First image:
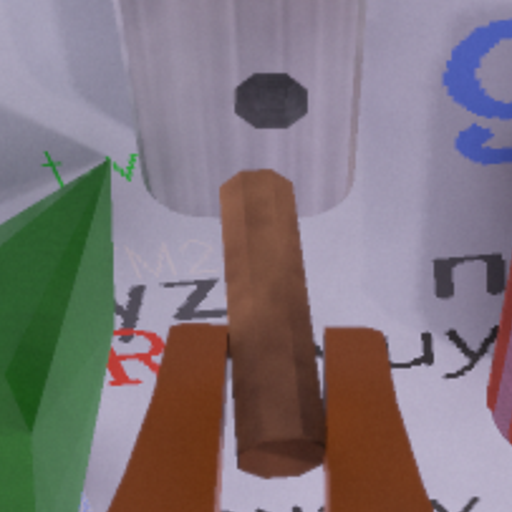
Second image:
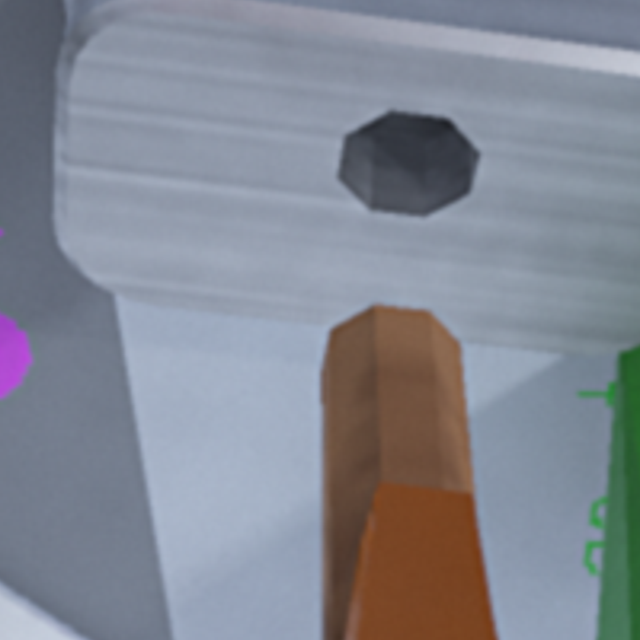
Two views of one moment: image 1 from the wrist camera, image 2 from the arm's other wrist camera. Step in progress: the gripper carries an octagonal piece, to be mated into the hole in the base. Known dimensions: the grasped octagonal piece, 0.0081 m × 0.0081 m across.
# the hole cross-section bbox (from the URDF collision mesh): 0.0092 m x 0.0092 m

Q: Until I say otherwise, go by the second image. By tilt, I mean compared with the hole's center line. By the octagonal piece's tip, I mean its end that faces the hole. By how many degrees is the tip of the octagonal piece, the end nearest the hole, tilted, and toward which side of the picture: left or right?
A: 3° to the left

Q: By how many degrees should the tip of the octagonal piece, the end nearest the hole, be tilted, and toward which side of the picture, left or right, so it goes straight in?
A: 3° to the right

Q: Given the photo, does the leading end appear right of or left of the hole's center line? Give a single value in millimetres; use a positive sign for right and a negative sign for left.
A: -1

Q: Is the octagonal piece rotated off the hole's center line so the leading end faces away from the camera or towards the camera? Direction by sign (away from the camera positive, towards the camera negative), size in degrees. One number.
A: 6

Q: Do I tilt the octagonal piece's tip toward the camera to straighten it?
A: Yes.

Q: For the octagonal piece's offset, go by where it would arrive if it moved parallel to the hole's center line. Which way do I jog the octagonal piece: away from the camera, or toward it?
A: toward

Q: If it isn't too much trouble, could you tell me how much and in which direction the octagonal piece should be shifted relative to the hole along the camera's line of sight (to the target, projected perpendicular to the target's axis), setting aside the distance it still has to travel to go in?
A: 1 mm toward the camera

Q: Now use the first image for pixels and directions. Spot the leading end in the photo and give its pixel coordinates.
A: (256, 192)

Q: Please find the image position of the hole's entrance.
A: (270, 101)

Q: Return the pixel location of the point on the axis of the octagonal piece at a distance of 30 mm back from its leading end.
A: (280, 443)

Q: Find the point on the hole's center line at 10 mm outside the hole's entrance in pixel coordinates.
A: (268, 158)

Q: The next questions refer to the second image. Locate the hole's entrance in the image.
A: (408, 165)

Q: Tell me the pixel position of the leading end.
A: (390, 353)

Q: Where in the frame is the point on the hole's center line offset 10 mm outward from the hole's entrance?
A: (406, 270)

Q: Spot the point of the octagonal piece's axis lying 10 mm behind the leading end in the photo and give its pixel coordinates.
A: (396, 471)

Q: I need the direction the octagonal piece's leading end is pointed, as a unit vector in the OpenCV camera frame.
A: [-0.03, -0.65, 0.76]

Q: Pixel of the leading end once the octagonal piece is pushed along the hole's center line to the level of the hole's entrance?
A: (394, 178)

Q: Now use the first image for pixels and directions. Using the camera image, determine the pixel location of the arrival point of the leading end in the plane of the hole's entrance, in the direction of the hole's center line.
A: (260, 97)

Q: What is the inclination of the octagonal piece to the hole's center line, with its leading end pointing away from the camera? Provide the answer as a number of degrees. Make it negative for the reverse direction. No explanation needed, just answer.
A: -2

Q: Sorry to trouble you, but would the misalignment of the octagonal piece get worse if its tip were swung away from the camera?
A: No
